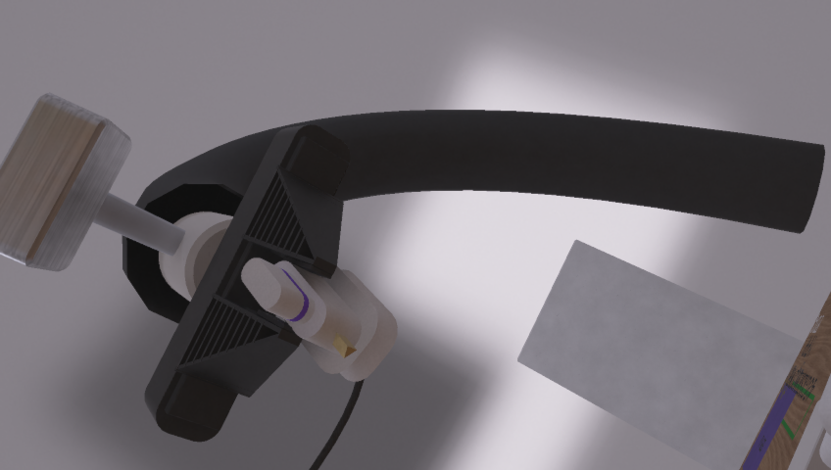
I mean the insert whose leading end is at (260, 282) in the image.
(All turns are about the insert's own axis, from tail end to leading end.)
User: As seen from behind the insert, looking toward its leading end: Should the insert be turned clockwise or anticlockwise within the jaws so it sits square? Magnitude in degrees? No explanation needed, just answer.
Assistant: 19 degrees clockwise
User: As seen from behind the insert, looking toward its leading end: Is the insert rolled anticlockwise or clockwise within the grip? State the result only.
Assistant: anticlockwise
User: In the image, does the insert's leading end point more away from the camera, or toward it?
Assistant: toward
